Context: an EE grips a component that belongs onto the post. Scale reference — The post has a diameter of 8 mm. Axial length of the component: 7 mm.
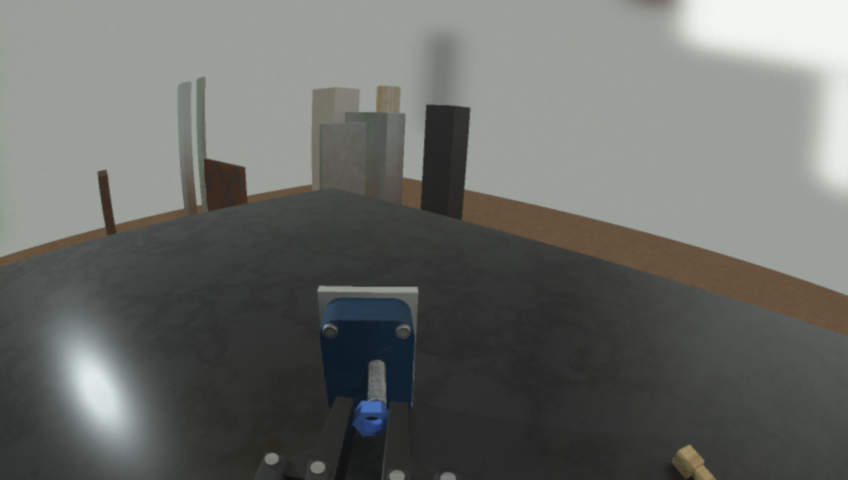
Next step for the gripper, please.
Tilt the component's rear end 5 degrees farther from the camera, pivoting on its leading end. Move the component 0.0021 m right and 0.0030 m farther from the camera. Then guide it straight on.
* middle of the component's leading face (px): (371, 412)
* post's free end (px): (377, 404)
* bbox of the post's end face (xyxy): [367, 398, 386, 411]
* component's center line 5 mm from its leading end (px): (371, 421)
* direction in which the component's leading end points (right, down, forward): [-0.11, -0.25, 0.96]
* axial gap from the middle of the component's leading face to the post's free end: 0.0074 m
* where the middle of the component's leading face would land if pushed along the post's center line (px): (371, 399)
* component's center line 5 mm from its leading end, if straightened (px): (371, 422)
